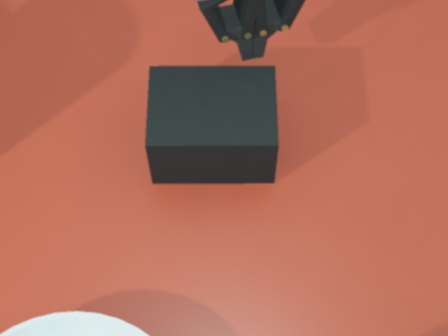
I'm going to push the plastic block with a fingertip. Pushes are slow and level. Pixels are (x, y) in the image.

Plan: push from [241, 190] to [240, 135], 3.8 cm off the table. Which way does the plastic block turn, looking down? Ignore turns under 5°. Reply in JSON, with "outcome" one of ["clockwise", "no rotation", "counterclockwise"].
{"outcome": "counterclockwise"}
